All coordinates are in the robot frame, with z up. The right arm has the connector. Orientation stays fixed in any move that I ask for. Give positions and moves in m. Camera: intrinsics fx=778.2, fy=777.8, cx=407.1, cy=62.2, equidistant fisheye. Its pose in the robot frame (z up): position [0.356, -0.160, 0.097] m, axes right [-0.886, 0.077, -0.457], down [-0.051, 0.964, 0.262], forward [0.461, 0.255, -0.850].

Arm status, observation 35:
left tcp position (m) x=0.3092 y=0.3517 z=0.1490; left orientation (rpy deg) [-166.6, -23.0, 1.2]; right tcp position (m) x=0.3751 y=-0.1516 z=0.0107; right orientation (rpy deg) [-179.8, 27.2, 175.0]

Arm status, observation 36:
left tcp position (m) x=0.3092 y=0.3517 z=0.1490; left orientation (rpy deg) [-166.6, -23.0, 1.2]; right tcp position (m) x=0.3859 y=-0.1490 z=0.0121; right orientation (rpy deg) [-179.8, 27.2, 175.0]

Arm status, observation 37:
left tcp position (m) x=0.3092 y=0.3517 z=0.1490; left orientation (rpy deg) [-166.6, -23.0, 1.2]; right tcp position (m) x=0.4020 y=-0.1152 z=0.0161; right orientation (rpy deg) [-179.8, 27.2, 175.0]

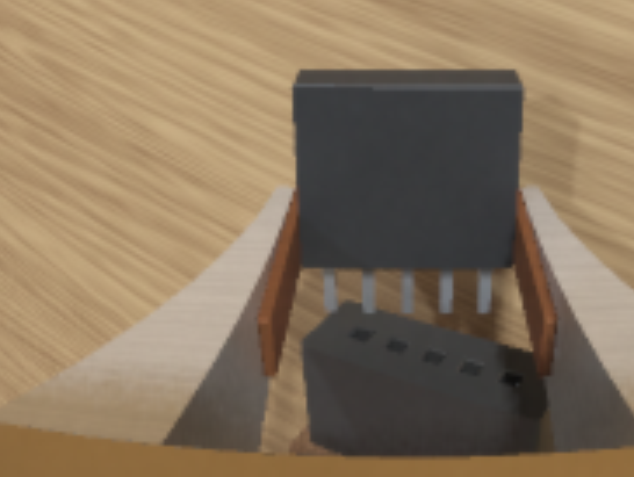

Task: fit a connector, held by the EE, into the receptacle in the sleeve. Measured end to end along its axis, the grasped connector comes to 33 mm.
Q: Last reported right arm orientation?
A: [-179.8, 27.2, 175.0]
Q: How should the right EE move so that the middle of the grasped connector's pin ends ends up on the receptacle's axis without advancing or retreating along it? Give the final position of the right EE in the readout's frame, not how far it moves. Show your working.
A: Now at x=0.4020 y=-0.1152 z=0.0161
Move by x=-0.0072 y=0.0006 z=0.0072
x: 0.4020 - 0.0072 = 0.3948
y: -0.1152 + 0.0006 = -0.1146
z: 0.0161 + 0.0072 = 0.0233
Final answer: x=0.3948 y=-0.1146 z=0.0233
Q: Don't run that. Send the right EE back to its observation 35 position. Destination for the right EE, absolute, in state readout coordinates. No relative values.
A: x=0.3751 y=-0.1516 z=0.0107
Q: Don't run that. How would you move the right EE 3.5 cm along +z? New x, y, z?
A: x=0.4020 y=-0.1152 z=0.0511
